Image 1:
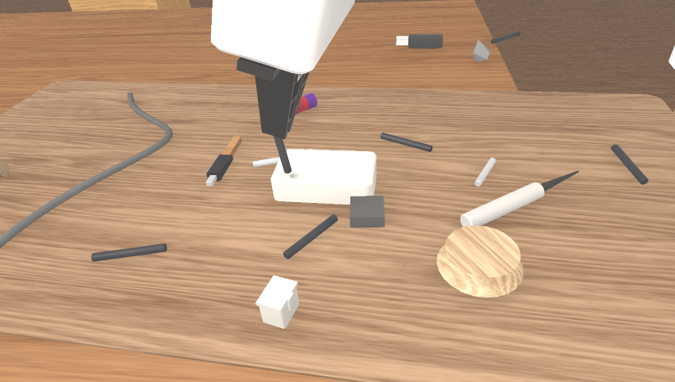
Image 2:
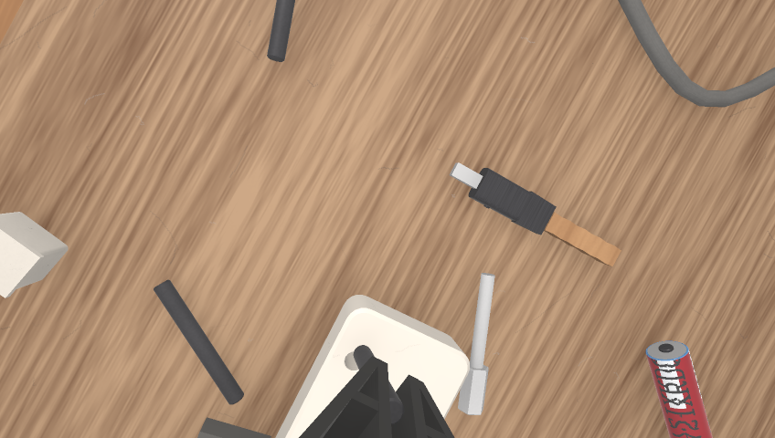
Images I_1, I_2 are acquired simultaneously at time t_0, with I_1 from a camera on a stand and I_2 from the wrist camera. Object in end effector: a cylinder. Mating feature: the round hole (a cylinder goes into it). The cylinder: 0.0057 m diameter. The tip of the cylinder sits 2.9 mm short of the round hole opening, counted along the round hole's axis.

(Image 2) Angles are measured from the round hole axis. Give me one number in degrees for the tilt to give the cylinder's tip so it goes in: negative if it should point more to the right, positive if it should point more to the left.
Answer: -4°

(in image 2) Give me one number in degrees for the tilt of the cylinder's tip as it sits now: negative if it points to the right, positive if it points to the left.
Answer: +4°

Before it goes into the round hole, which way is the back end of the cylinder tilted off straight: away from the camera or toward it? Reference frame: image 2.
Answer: The back end is tilted 6° toward the camera.

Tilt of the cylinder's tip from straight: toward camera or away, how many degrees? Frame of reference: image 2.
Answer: Away, 6°

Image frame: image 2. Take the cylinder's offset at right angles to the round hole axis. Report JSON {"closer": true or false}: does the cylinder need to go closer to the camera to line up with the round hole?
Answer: {"closer": false}

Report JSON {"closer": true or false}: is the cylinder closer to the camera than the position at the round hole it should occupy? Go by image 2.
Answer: {"closer": true}

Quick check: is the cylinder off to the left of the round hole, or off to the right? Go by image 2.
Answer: It's off to the right.

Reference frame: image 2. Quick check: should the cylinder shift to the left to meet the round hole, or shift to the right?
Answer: It should shift to the left.
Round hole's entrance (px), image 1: (294, 175)
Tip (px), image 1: (288, 171)
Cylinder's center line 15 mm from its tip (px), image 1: (283, 154)
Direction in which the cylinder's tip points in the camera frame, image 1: [0.18, 0.79, 0.59]
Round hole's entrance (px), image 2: (354, 361)
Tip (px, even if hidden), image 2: (362, 353)
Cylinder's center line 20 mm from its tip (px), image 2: (372, 373)
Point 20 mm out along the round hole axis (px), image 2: (359, 390)
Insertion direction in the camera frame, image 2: [-0.14, -0.09, 0.99]
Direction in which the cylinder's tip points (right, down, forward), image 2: [-0.18, 0.02, 0.98]
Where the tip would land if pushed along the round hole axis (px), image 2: (361, 350)
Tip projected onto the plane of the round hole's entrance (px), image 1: (288, 174)
